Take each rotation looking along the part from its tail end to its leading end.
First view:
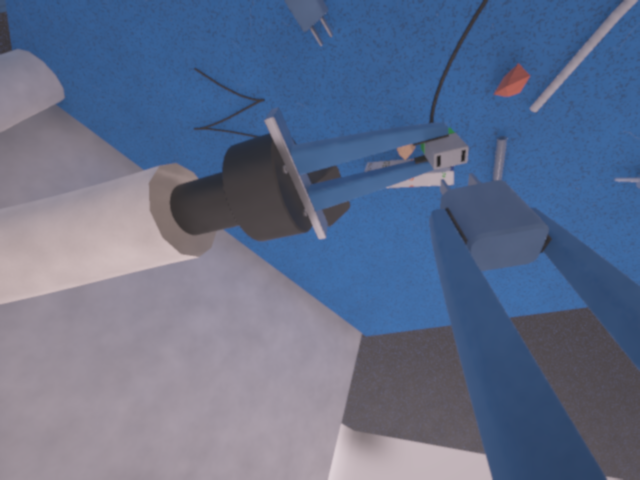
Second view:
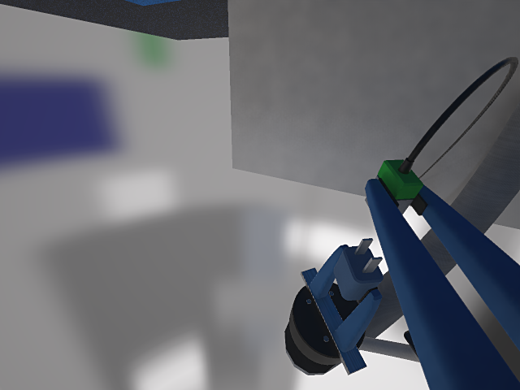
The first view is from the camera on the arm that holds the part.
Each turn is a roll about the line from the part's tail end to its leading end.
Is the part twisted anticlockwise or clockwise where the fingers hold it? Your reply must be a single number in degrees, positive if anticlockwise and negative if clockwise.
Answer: 13
